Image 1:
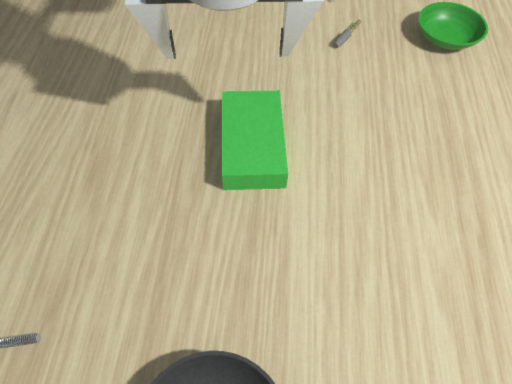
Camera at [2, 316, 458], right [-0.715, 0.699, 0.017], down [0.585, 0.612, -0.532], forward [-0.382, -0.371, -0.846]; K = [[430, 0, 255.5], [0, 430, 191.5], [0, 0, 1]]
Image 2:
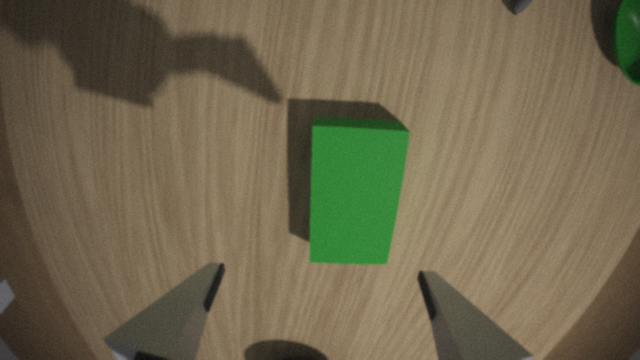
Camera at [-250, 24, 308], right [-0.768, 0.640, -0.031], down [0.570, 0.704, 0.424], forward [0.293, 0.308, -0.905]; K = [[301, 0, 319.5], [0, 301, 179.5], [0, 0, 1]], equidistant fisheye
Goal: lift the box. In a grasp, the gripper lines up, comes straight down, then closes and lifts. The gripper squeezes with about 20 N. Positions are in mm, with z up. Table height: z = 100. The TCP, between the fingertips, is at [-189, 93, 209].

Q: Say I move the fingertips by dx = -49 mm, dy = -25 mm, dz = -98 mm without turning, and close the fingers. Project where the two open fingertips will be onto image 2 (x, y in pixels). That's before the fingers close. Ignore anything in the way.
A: [291, 109] and [421, 116]

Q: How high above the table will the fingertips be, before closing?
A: 11 mm

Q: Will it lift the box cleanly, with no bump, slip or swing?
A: No.
